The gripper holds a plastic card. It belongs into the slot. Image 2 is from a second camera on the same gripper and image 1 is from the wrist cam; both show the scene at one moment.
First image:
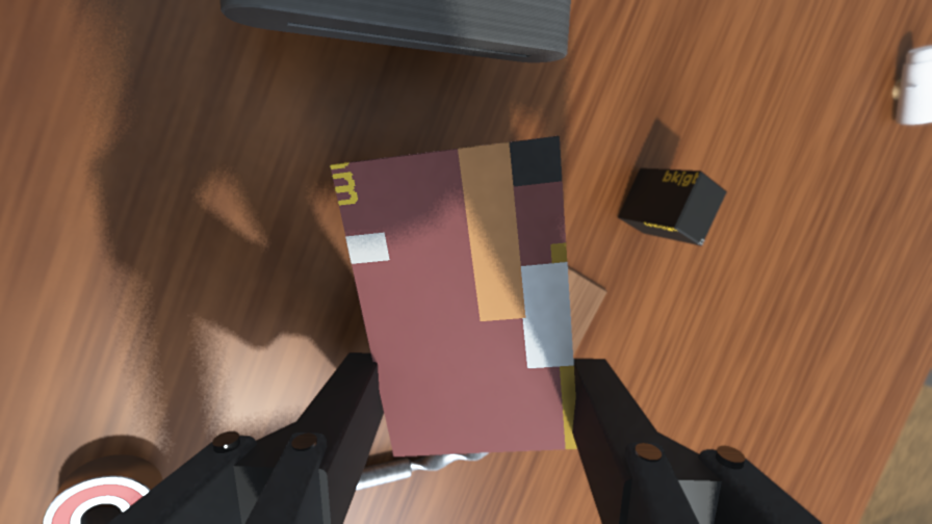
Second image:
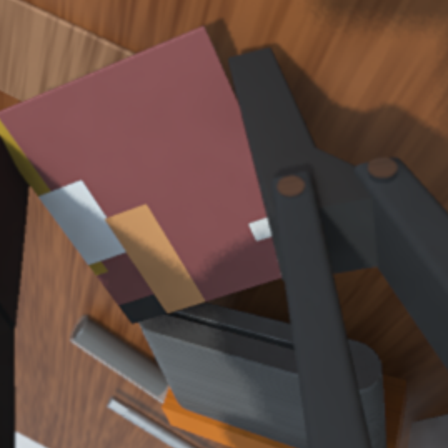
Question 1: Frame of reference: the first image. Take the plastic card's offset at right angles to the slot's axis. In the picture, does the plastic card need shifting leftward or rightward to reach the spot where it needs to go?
It needs shifting leftward.

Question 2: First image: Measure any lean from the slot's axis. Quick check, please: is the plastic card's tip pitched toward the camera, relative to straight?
Yes

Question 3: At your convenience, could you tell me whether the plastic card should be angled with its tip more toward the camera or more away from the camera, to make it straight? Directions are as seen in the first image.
Away

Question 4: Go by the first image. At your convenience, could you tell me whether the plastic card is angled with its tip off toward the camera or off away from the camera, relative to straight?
Toward

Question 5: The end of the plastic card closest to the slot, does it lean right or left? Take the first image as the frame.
It leans left.

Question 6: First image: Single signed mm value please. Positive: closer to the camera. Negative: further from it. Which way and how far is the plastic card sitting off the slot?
1.0

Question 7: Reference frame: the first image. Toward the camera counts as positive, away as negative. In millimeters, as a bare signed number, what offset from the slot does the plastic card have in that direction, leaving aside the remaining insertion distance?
1.0
